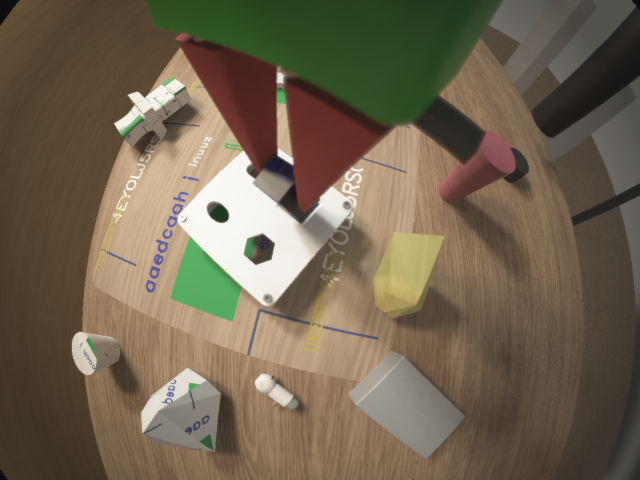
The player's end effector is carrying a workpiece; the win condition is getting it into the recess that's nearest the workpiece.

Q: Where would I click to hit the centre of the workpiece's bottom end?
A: [300, 203]
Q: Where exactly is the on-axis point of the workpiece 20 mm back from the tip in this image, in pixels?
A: [291, 192]
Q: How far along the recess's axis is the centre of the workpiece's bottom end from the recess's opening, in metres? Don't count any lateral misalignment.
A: 0.014 m
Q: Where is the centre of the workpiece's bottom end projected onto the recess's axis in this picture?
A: [299, 195]
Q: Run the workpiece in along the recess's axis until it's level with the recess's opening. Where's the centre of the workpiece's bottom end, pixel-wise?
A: [300, 211]
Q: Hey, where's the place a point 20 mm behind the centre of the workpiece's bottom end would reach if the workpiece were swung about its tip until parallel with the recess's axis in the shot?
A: [300, 188]
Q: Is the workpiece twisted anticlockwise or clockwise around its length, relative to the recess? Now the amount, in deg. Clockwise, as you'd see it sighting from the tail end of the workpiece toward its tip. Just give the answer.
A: 0.0 degrees
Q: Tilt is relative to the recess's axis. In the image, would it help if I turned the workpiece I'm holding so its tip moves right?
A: No
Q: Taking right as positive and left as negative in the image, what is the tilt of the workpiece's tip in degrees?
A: 16.0°
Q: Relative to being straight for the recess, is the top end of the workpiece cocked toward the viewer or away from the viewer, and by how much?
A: Toward the viewer, 6.4°
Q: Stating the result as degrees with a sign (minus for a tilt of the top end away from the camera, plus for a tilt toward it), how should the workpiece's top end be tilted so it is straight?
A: -6.4°
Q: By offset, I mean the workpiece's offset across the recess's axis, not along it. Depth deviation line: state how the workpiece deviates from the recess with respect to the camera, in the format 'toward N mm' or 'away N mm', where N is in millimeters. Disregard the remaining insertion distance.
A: toward 6 mm
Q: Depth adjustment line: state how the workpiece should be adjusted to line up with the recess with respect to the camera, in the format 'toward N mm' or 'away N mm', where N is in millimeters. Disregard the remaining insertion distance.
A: away 6 mm
